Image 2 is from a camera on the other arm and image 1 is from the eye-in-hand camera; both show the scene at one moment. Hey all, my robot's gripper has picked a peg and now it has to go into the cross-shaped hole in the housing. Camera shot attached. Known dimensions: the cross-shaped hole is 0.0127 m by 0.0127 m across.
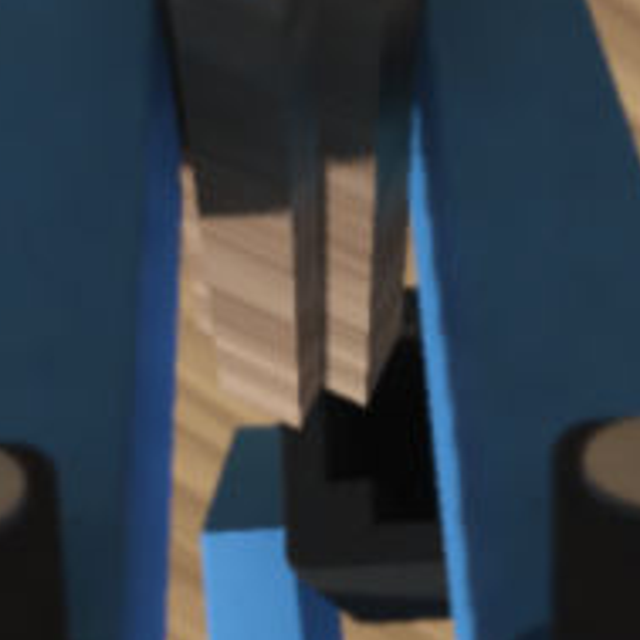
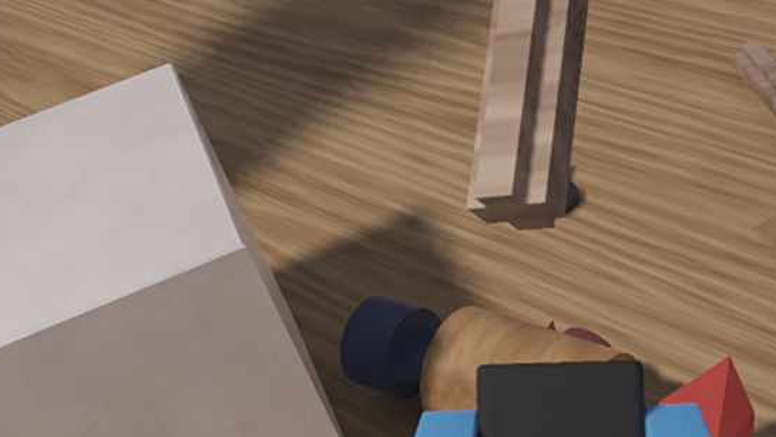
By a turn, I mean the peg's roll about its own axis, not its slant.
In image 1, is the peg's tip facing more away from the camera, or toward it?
Away
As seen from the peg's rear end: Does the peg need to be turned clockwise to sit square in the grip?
No
